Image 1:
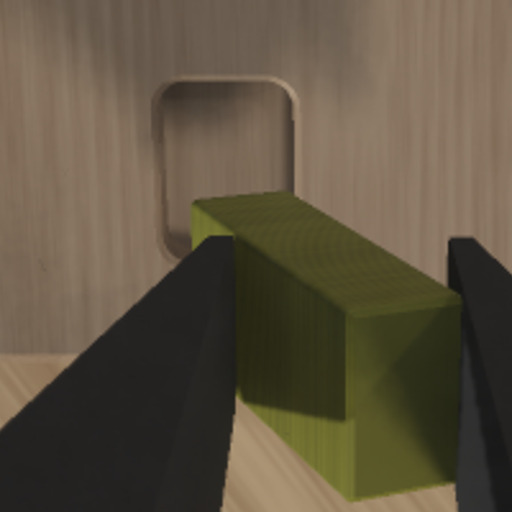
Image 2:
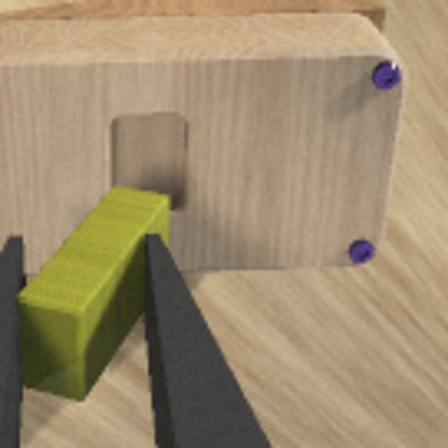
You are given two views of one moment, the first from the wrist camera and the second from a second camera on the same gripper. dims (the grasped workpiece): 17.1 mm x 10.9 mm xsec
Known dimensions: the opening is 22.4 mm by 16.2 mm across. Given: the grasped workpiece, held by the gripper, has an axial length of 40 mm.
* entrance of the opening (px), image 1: (227, 174)
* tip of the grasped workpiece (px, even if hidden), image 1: (240, 274)
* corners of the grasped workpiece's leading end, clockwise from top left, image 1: (194, 203), (283, 195), (284, 340), (198, 352)
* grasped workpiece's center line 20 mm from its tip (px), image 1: (316, 331)
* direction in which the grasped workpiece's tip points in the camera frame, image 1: [-0.43, -0.29, 0.86]
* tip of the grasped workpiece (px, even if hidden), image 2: (141, 230)
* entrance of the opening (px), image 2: (148, 166)
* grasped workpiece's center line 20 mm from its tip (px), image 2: (98, 286)
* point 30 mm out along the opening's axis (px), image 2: (158, 236)
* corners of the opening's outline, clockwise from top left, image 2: (109, 117), (188, 115), (185, 212), (110, 214)
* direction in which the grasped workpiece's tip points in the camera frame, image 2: [0.39, -0.49, 0.78]
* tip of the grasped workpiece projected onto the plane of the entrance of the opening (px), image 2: (132, 155)
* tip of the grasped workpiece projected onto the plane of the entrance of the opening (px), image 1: (255, 195)

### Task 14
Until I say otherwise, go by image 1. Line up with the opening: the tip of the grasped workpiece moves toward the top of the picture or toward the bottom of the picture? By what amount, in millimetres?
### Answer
up, 2.6 mm

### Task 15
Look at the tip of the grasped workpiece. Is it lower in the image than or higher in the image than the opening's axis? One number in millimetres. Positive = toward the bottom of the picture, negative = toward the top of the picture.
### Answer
2.6

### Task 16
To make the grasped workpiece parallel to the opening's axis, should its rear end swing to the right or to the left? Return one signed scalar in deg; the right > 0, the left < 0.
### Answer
-24

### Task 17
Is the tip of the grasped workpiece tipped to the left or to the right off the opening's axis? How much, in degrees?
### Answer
left, 24 deg
